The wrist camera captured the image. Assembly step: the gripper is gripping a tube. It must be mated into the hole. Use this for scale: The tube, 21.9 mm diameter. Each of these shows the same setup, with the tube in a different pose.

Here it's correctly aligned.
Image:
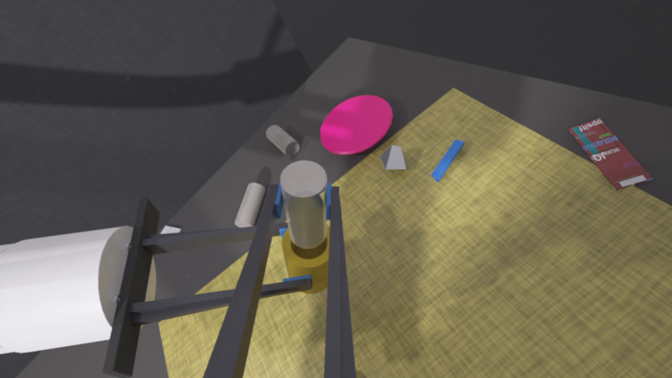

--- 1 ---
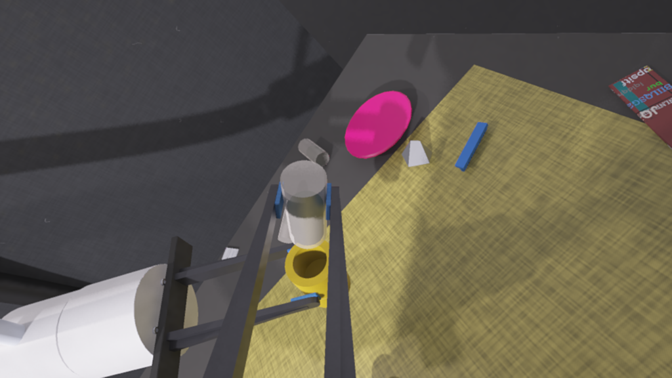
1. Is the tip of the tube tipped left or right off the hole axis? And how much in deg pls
left, 16°
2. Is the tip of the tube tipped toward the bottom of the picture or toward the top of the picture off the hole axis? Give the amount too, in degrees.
down, 1°
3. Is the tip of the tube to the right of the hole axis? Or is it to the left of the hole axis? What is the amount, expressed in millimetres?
right, 6.8 mm
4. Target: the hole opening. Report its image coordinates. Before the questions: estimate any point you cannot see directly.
[309, 261]

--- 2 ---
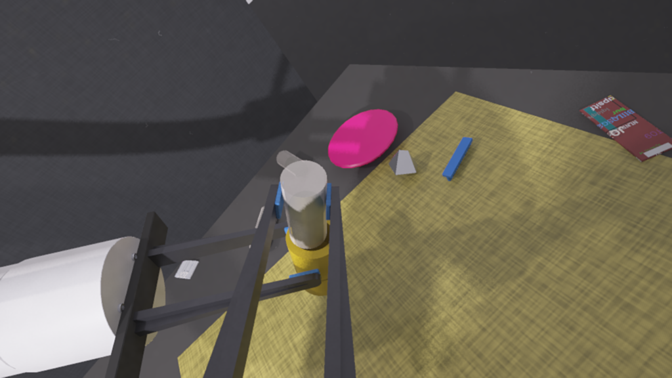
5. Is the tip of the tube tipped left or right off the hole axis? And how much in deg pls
left, 4°
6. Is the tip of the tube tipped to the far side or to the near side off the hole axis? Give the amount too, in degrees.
far side, 8°
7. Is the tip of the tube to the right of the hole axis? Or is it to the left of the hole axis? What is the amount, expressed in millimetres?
left, 2.8 mm
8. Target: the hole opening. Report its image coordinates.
[313, 234]

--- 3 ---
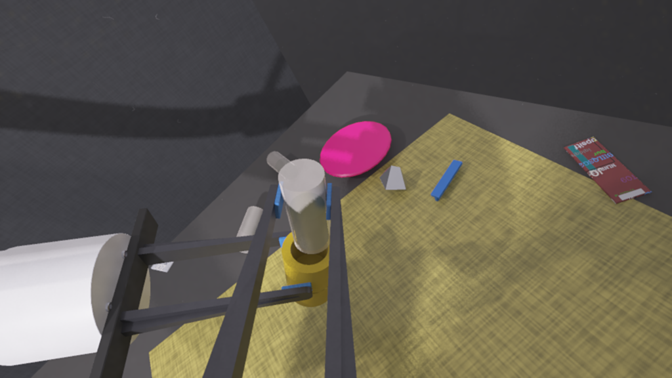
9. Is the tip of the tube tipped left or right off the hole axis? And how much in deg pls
right, 5°
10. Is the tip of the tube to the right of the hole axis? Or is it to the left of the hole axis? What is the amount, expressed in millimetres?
right, 2.5 mm
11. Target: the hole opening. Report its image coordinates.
[309, 248]

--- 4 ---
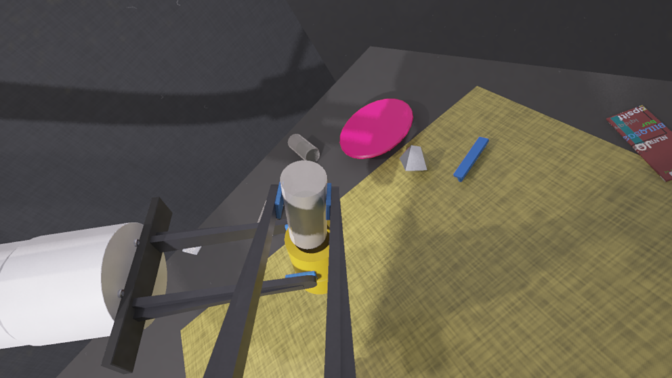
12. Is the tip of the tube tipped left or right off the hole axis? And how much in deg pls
left, 4°
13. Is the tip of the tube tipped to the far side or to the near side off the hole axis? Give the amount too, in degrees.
far side, 5°
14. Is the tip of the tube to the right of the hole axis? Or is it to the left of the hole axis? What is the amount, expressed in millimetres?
left, 2.1 mm
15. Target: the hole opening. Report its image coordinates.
[312, 236]

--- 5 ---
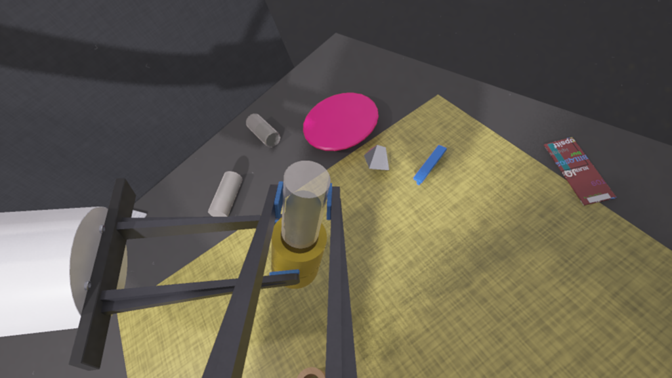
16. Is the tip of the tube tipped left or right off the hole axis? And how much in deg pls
0°
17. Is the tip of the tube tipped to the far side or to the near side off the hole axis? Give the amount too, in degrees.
0°
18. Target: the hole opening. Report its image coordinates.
[299, 236]

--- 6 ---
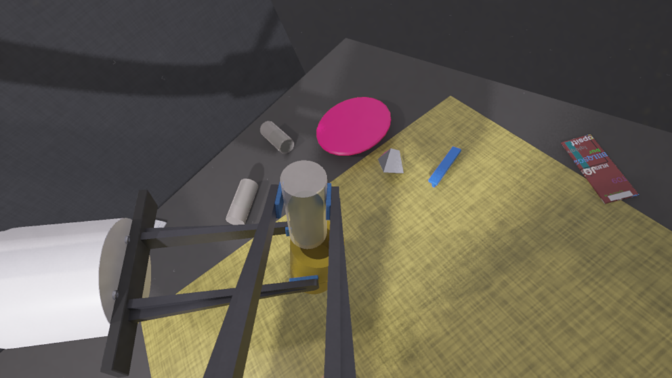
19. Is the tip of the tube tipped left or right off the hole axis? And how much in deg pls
right, 5°
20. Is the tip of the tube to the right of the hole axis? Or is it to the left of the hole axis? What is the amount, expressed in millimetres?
left, 6.2 mm
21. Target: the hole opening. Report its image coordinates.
[317, 242]

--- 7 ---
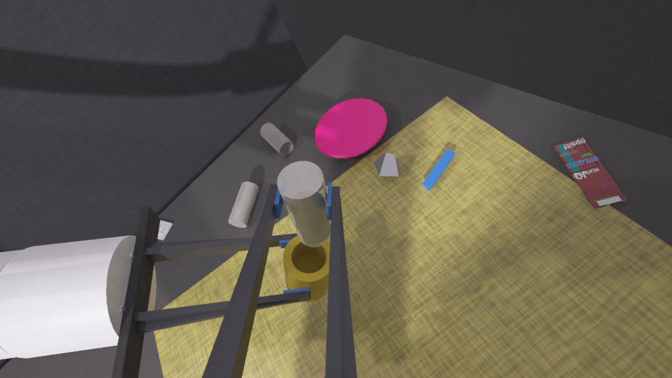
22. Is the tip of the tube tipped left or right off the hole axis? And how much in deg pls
right, 10°
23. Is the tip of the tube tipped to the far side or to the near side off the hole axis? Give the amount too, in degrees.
near side, 1°
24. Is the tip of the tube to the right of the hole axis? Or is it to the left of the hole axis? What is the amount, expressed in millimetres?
right, 3.4 mm
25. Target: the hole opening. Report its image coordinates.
[309, 256]
